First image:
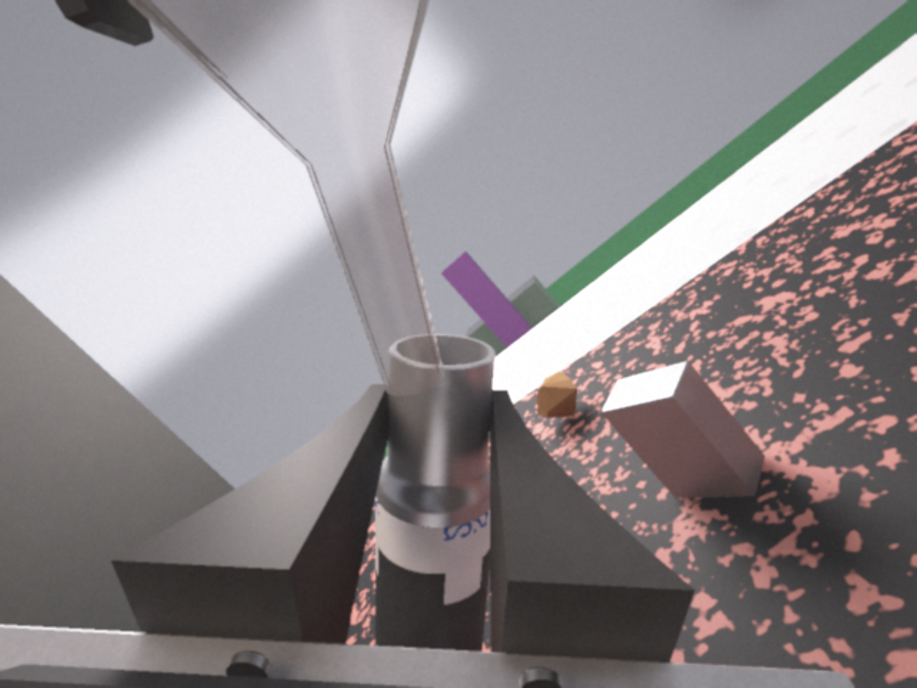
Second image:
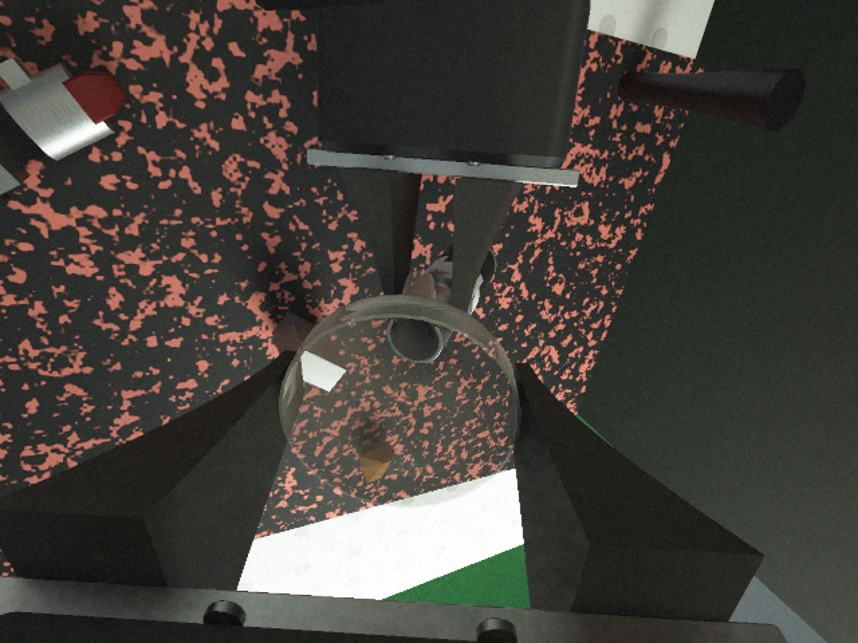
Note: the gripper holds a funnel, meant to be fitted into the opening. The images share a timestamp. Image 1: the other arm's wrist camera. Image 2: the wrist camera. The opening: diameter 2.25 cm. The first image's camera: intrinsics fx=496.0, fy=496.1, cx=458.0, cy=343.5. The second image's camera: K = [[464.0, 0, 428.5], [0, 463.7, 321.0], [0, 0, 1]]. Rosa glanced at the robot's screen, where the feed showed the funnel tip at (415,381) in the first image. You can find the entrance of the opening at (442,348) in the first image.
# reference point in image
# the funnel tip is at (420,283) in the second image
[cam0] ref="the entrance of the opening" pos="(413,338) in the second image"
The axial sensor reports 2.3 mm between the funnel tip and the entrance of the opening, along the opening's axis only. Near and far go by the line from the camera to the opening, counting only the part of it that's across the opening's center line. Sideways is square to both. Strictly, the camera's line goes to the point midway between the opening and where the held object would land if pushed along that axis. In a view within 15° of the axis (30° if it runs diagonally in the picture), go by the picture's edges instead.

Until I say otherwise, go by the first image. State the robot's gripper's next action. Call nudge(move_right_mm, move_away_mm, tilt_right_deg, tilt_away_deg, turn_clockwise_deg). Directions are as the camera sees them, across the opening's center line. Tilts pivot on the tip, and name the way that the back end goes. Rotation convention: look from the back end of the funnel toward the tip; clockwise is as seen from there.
nudge(5.5, 26.8, 17, 0, 0)
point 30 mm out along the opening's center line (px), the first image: (448,220)
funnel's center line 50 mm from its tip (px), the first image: (330,93)
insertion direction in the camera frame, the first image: [-0.05, 0.95, 0.31]
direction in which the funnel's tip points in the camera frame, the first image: [0.24, 0.92, 0.31]
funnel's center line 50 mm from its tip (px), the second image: (410,347)
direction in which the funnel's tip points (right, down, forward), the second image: [0.04, -0.46, 0.89]
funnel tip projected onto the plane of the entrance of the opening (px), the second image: (422,280)
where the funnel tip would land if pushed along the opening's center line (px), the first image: (414,392)

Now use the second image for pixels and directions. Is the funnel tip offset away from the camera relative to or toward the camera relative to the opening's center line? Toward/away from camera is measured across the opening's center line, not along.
toward

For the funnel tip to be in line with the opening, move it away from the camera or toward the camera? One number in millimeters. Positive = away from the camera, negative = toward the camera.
24

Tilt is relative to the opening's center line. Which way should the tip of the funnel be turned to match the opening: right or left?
Right

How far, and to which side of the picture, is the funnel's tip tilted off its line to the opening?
13° to the left
